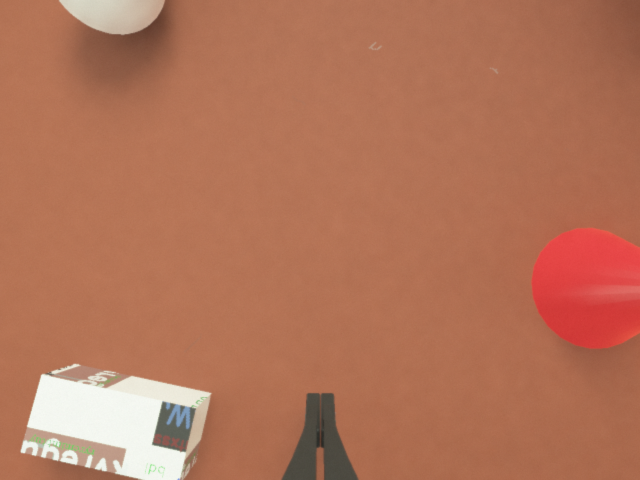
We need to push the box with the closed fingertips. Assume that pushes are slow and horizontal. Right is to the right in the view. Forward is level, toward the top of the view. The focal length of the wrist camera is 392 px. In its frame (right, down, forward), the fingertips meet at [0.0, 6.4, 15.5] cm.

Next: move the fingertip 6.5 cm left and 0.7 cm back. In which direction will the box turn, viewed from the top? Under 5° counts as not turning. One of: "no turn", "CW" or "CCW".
no turn

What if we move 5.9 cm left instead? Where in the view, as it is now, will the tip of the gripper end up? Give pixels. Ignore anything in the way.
[172, 400]

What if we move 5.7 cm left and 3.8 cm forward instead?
[179, 304]
